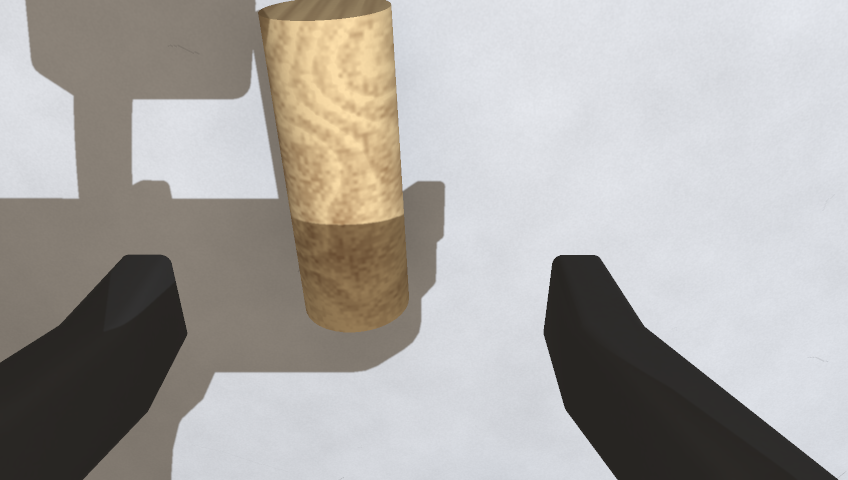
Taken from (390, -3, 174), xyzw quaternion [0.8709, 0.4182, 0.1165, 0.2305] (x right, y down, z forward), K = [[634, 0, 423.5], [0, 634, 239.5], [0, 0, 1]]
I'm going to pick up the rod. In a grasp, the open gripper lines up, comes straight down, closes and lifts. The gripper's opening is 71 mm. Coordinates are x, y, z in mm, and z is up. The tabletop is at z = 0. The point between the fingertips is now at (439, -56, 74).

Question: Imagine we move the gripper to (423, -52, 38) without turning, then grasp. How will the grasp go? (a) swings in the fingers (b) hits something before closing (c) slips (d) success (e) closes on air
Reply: e
